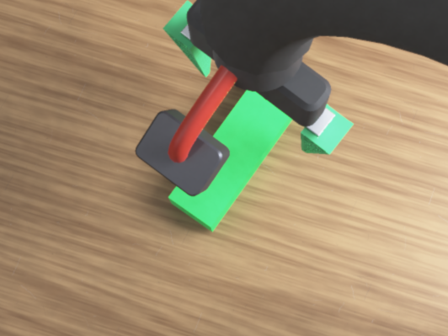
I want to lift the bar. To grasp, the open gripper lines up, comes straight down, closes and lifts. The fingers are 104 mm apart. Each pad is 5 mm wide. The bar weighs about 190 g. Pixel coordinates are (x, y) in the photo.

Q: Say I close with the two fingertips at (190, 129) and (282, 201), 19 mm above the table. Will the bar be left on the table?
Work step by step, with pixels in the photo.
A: Way in: clear.
The fingers overlap it by 12 mm from their tips.
Width at the pads: 46 mm
Once gripped, the pads press on it about 5° from head-on.
Weight: about 190 g
Center of mass: (241, 145), 18 mm horizontally from the middle of where it's gripped
The pads can hold that.
Answer: No.
